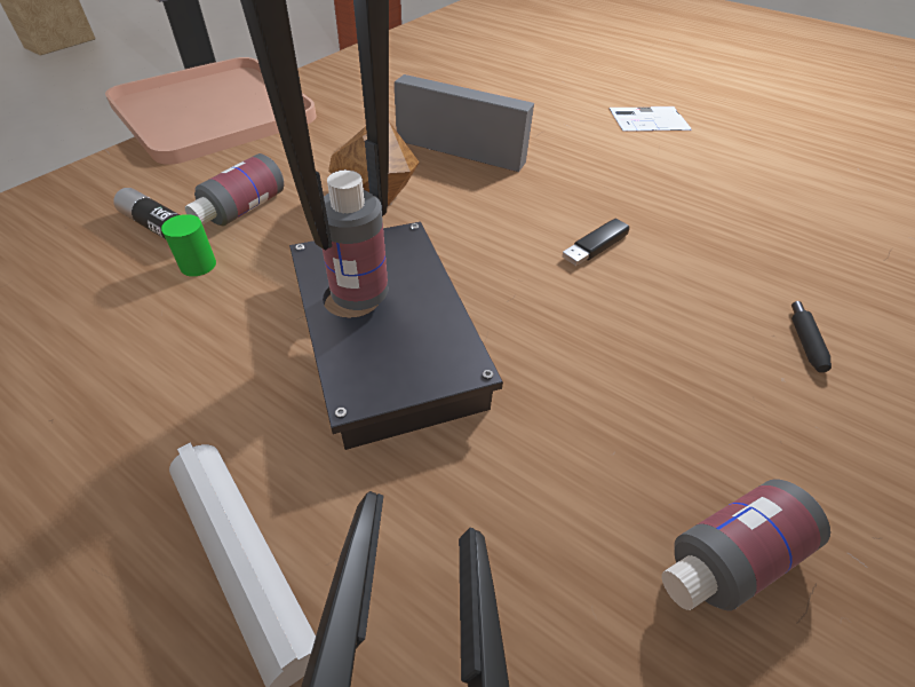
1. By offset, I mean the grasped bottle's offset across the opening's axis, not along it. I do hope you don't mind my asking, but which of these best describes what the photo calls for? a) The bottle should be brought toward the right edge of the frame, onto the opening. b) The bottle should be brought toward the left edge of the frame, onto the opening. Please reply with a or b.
b
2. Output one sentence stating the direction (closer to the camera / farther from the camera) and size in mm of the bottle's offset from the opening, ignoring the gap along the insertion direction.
The bottle is 3.7 mm closer to the camera.
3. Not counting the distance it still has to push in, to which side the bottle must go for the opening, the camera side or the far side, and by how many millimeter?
To the far side, 3.7 mm.
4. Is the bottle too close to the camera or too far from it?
Too close
